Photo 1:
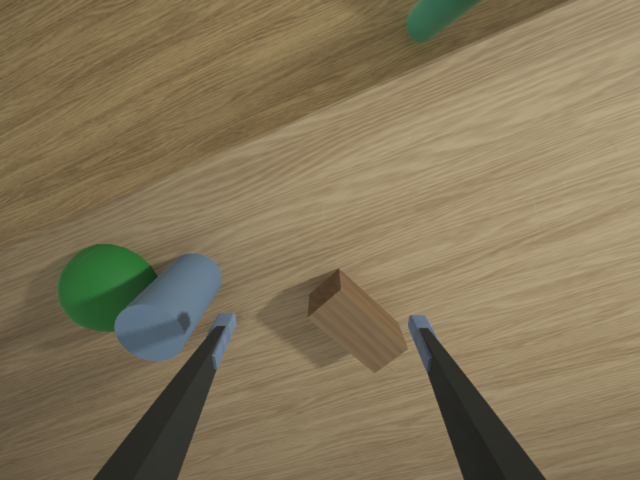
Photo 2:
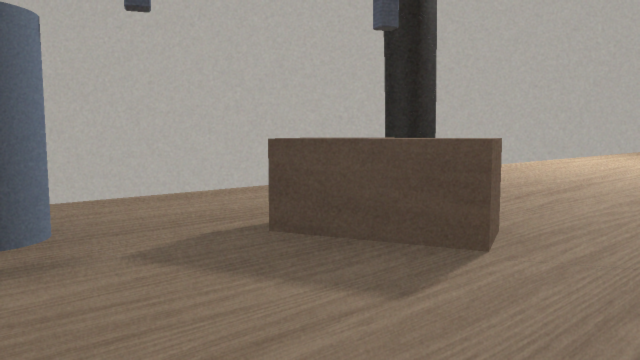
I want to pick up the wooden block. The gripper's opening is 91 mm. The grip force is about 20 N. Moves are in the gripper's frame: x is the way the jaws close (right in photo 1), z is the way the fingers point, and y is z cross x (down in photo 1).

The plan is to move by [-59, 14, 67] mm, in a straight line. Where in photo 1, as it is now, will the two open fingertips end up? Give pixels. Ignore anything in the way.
[184, 279] and [304, 280]

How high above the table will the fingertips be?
11 mm

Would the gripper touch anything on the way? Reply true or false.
true

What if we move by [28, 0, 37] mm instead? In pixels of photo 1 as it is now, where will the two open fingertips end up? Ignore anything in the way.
[294, 284] and [437, 286]

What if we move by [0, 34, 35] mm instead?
[254, 330] and [389, 331]

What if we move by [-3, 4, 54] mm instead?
[252, 276] and [382, 278]

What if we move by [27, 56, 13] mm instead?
[292, 380] and [436, 382]

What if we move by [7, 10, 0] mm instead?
[251, 334] and [420, 335]

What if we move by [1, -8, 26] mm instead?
[247, 281] and [400, 283]

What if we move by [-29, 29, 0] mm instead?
[189, 361] and [350, 363]
